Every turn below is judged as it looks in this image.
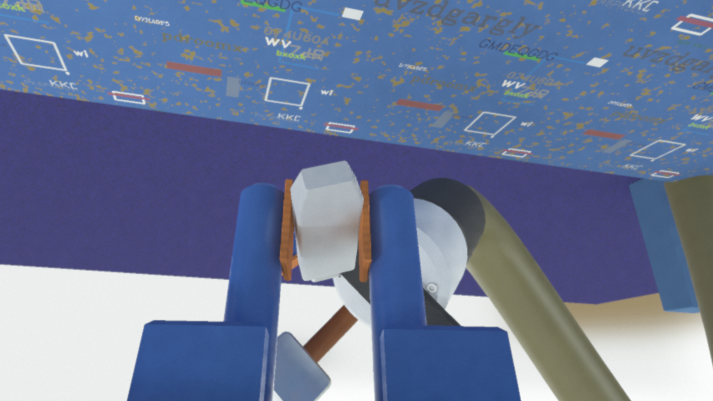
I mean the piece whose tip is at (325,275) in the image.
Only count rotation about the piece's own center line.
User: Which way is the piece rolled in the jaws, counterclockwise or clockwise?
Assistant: counterclockwise
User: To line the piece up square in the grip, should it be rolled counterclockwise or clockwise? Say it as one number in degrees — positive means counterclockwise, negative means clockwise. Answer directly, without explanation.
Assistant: -15
